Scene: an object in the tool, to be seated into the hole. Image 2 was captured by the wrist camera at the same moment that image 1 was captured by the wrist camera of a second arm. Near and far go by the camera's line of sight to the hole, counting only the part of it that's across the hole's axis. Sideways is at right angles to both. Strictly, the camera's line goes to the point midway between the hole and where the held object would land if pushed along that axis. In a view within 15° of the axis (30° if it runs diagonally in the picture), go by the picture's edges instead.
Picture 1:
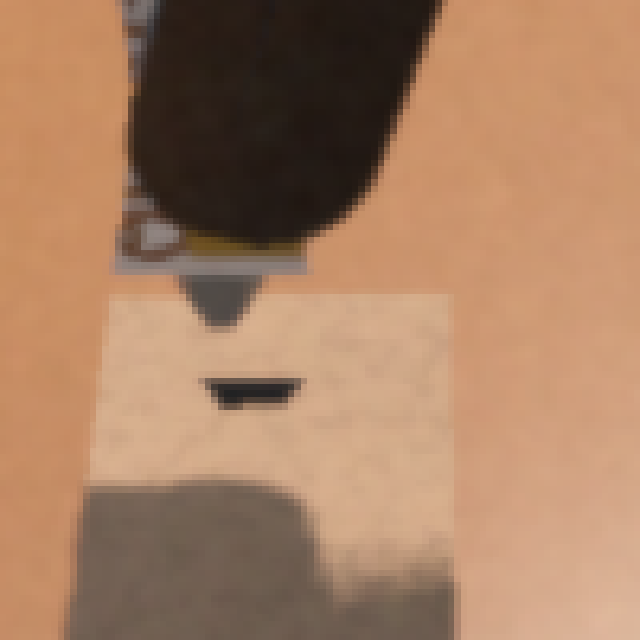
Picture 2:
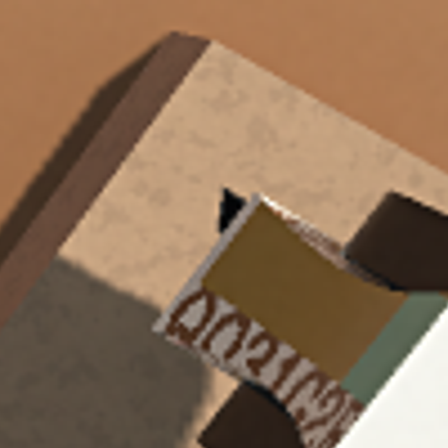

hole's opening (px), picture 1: x=252, y=392
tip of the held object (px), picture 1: x=220, y=324
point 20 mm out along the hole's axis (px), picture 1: x=241, y=157
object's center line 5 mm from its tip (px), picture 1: x=217, y=264
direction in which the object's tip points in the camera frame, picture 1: [0.00, 0.82, 0.57]
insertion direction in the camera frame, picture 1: [0.00, 0.82, 0.57]
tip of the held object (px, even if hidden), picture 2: x=247, y=284
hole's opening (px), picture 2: x=256, y=231
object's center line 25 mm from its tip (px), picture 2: x=400, y=388
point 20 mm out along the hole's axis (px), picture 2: x=365, y=292
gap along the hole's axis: 9 mm
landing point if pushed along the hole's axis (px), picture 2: x=207, y=258
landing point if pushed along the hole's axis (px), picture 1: x=226, y=427
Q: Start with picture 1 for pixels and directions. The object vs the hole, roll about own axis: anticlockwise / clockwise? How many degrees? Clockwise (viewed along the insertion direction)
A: 0 deg
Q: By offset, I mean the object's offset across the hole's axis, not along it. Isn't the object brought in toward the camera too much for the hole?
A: Yes
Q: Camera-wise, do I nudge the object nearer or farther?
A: farther
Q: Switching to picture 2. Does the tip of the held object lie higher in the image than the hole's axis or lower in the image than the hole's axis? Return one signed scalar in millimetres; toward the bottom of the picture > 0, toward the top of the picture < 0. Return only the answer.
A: 4
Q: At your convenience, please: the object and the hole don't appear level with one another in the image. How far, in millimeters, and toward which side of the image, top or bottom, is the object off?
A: Toward the bottom, 4 mm
